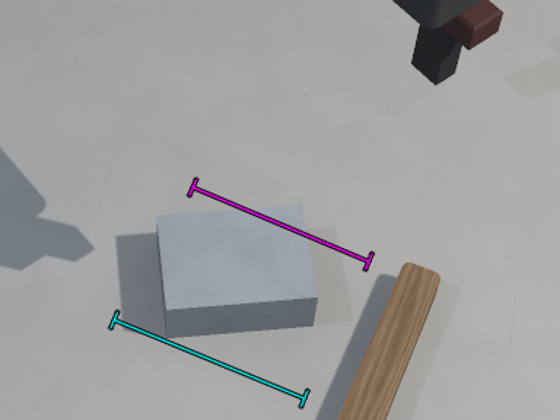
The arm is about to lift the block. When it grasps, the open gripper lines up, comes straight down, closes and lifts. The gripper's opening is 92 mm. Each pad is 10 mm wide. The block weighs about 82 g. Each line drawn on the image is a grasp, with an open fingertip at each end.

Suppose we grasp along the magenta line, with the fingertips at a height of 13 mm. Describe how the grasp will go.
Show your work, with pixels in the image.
Open fingertips: [192, 187] and [368, 261]
Way in: clear.
The fingers overlap it by 13 mm from their tips.
They meet a corner or a slope.
That's too steep for friction to hold.
Answer: It slips out as the fingers close.
